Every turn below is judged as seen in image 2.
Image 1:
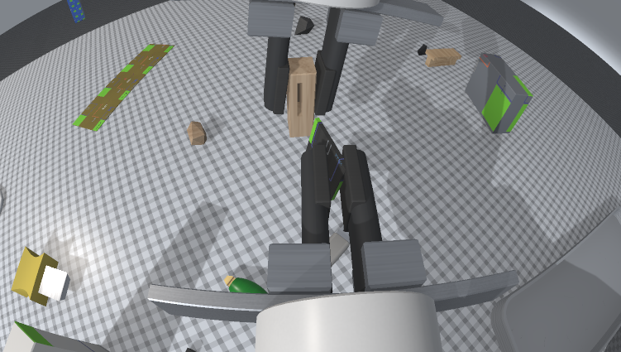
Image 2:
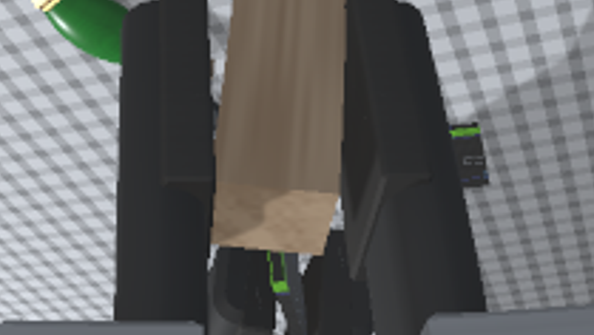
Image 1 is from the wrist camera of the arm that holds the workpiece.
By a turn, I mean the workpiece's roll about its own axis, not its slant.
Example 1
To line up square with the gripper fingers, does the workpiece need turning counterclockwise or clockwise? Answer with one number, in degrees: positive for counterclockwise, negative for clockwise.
-11
